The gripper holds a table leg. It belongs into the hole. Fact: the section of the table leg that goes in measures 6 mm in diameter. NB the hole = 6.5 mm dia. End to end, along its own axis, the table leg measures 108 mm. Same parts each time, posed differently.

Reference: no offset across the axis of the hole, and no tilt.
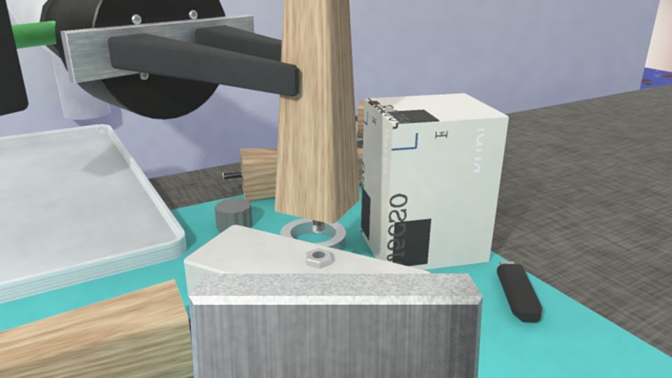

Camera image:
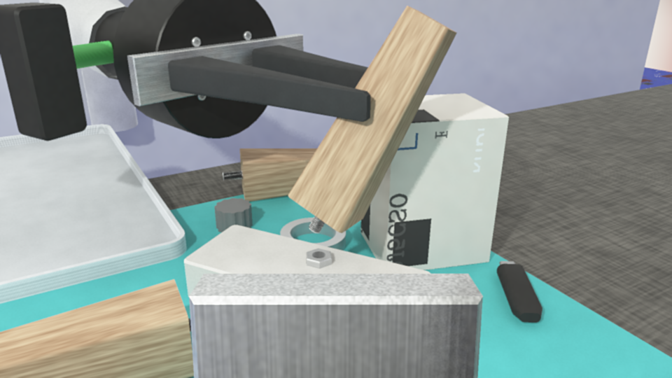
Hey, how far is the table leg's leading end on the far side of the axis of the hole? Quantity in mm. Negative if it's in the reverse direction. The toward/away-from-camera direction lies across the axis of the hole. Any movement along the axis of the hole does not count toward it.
2
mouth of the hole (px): (318, 254)
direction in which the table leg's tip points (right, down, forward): [-0.46, 0.81, 0.36]

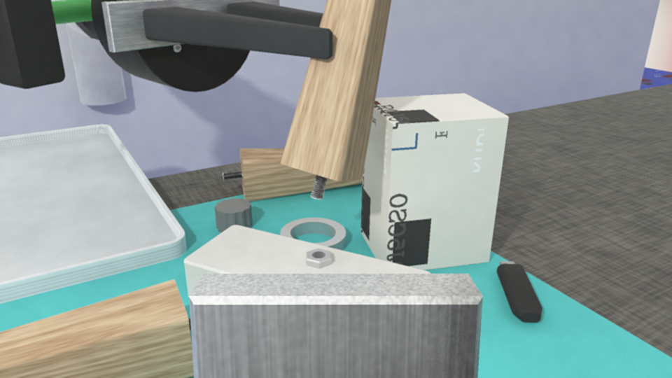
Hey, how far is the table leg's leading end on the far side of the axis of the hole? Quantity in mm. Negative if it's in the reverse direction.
4
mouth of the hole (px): (318, 254)
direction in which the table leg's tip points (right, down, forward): [-0.22, 0.96, 0.19]

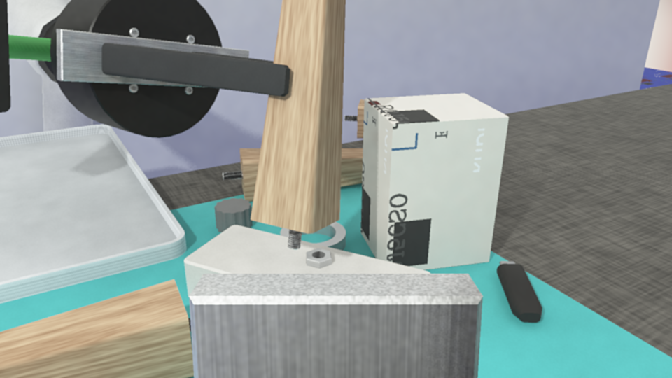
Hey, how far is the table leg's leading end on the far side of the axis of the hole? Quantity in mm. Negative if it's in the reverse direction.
-13
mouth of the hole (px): (318, 254)
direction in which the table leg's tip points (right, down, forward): [-0.10, 0.97, 0.22]

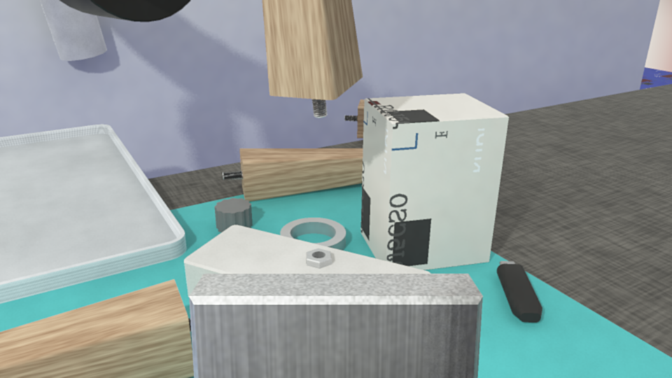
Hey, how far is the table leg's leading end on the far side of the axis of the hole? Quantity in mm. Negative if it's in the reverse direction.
0
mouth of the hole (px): (318, 254)
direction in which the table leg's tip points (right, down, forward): [0.09, 0.87, 0.49]

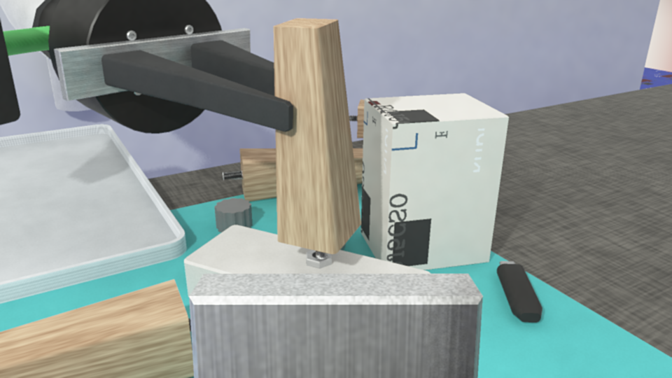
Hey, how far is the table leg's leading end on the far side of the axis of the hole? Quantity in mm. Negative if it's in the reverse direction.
-2
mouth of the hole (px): (318, 254)
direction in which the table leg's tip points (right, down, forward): [0.04, 0.89, 0.44]

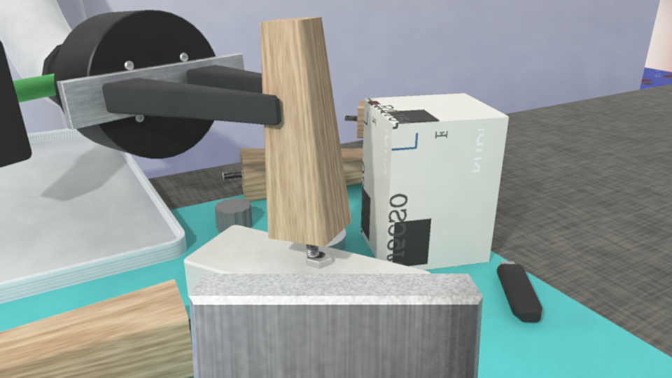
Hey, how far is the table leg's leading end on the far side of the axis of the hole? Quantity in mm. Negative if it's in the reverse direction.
0
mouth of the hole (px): (318, 254)
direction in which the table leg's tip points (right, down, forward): [0.07, 0.94, 0.34]

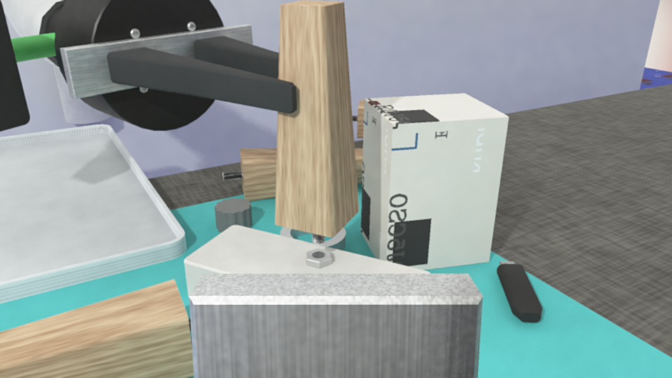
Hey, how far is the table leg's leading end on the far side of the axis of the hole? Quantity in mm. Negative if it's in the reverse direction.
0
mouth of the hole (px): (318, 254)
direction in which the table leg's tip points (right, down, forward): [0.01, 0.91, 0.41]
